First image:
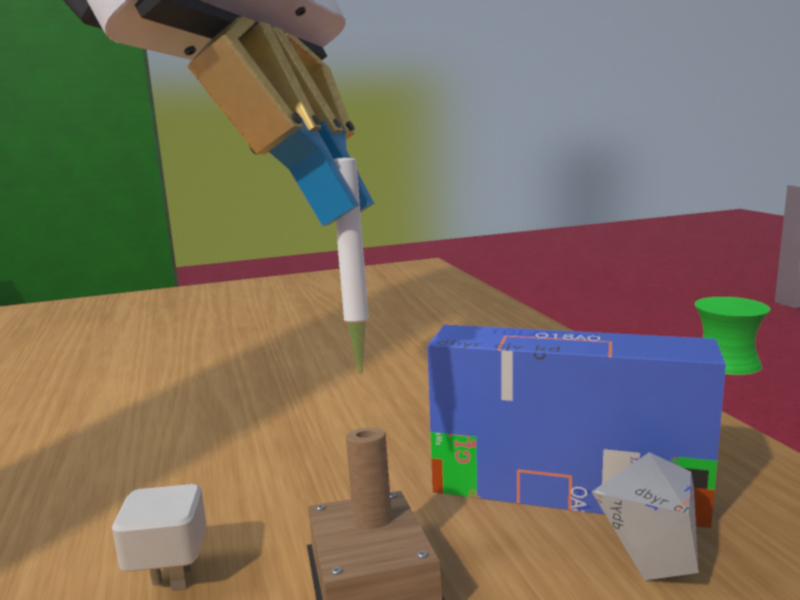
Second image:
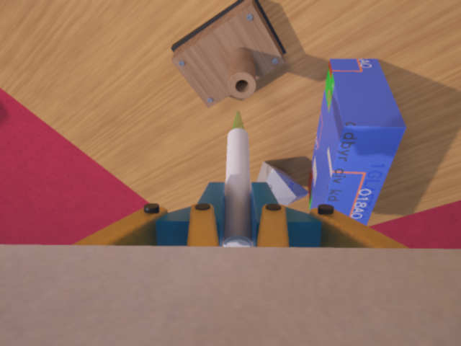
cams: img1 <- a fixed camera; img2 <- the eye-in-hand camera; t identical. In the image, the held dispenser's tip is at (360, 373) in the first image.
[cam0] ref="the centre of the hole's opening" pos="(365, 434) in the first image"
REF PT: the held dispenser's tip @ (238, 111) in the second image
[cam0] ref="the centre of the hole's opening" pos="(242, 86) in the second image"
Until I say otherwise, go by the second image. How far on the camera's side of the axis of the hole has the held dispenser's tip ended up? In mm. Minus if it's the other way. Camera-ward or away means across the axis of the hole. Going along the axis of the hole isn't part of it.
-1.1
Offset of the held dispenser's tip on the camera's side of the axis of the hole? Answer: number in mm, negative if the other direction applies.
-1.1
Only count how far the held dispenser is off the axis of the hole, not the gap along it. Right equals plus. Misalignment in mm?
-2.4 mm
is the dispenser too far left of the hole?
yes
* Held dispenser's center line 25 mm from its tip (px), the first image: (356, 317)
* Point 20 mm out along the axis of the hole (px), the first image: (362, 390)
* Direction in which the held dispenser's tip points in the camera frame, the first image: [0.07, 0.98, 0.16]
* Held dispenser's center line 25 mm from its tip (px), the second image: (238, 137)
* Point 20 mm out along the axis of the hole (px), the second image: (242, 102)
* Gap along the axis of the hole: 28.5 mm
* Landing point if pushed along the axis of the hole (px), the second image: (238, 87)
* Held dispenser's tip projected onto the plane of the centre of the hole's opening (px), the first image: (365, 436)
